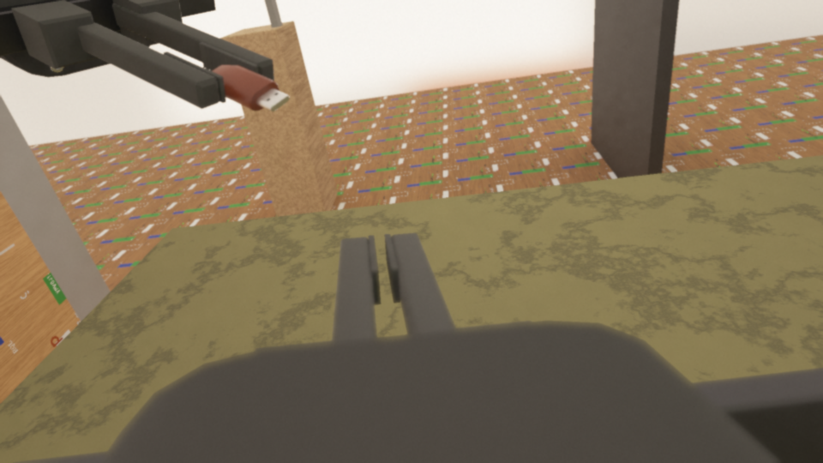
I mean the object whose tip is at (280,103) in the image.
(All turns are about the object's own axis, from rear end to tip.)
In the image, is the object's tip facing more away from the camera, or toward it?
Toward
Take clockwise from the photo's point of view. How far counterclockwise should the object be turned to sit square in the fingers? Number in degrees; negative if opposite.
-14
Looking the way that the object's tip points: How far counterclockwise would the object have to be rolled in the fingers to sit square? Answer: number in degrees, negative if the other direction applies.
14
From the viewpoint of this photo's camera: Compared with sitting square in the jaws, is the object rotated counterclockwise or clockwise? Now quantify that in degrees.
Counterclockwise, 14°
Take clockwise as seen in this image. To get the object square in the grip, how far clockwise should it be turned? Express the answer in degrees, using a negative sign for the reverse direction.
14
